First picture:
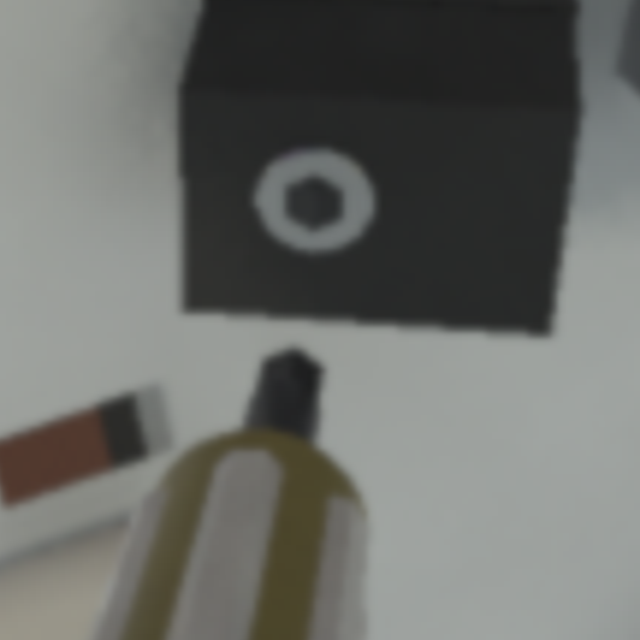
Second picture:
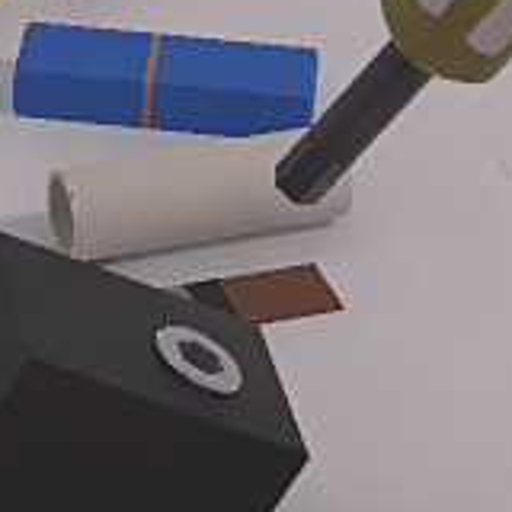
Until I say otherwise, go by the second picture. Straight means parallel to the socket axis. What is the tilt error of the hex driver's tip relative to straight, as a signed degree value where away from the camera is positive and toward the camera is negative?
+13°
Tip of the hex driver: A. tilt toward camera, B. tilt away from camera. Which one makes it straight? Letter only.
A
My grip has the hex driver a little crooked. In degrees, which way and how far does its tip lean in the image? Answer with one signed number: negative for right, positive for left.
7°
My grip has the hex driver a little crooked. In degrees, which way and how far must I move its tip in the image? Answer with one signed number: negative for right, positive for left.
-7°
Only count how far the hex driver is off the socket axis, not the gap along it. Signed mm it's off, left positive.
2 mm
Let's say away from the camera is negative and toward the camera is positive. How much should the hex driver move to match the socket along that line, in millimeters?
+4 mm
